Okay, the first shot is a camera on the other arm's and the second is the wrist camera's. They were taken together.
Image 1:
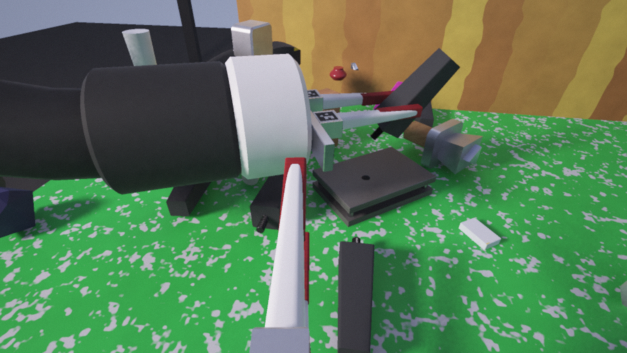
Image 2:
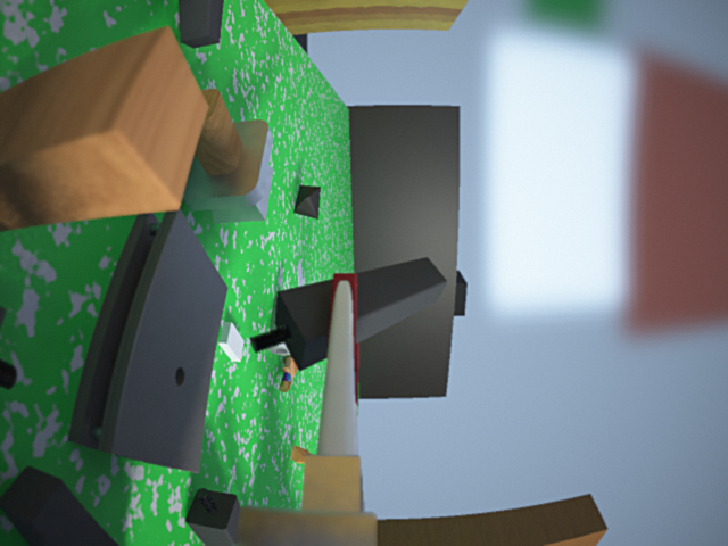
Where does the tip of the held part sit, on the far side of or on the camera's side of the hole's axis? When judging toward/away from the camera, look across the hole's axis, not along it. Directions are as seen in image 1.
far side

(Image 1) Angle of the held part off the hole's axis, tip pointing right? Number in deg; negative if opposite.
-35

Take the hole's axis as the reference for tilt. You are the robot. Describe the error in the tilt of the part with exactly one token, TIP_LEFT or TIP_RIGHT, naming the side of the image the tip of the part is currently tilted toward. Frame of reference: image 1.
TIP_LEFT

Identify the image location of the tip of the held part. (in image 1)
[372, 137]

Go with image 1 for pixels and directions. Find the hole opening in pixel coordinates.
[365, 177]

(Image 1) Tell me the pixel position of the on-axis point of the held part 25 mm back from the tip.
[394, 114]

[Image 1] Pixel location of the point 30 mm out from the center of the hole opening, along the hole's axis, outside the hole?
[369, 145]

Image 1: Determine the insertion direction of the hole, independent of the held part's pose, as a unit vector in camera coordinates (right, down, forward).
[-0.01, 0.82, 0.57]

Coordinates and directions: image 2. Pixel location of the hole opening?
[180, 376]

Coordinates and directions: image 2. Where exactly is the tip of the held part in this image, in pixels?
[252, 345]

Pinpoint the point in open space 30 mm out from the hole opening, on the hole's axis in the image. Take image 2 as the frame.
[256, 382]

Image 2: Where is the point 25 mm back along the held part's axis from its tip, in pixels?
[318, 321]

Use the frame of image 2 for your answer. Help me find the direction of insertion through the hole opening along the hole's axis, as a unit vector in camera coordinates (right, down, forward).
[-1.00, 0.02, 0.04]

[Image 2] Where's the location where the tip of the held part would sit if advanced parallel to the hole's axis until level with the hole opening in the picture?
[174, 341]

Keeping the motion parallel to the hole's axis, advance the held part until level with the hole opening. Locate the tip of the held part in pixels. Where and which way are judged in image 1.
[368, 169]
